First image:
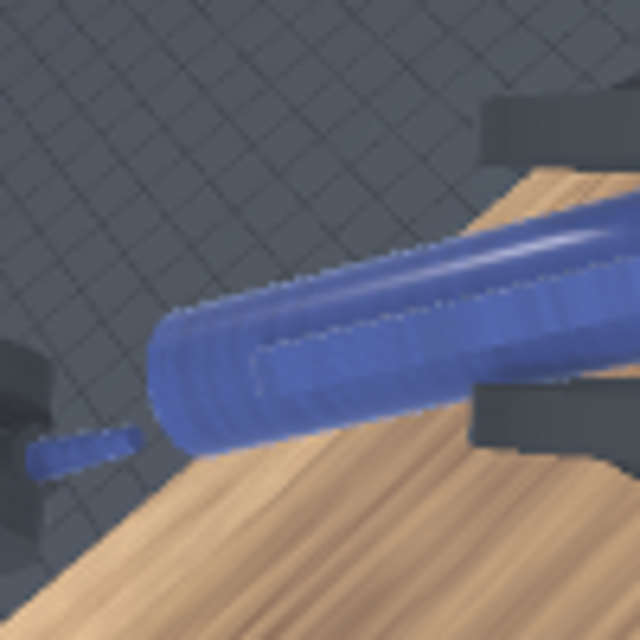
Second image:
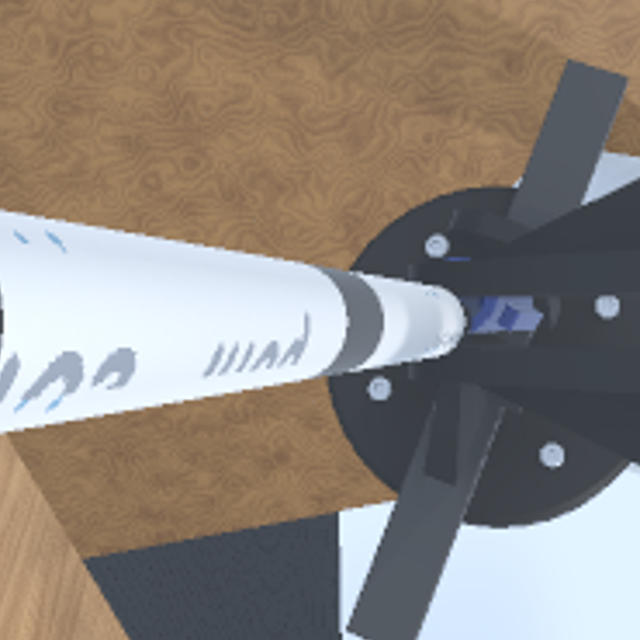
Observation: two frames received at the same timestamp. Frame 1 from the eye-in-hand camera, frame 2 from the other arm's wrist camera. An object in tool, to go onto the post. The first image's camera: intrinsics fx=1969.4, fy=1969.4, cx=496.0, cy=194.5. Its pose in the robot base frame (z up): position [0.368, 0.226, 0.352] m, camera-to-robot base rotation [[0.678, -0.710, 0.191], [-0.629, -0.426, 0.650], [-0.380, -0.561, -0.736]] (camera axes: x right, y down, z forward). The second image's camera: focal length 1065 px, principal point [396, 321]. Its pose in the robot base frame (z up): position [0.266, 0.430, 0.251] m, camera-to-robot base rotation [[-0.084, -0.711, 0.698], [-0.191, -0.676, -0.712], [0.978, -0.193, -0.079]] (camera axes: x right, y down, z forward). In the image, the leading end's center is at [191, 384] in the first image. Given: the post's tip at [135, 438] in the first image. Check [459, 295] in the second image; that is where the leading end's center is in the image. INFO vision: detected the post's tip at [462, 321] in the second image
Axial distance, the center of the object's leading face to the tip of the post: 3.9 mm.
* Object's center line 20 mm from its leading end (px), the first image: [427, 327]
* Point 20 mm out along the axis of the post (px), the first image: [369, 385]
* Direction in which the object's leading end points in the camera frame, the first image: [-0.86, 0.23, 0.45]
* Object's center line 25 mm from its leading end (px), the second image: [484, 298]
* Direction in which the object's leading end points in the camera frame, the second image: [-0.22, 0.00, -0.98]
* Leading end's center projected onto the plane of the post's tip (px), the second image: [454, 294]
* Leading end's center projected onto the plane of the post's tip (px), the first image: [149, 394]

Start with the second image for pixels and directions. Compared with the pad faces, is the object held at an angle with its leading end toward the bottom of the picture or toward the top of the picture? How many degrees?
13° down

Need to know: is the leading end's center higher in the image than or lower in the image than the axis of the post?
Higher

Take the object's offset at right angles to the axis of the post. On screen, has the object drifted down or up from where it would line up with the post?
Up

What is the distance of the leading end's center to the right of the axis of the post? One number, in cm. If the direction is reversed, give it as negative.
-0.11

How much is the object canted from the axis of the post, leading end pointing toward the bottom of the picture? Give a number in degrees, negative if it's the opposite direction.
0
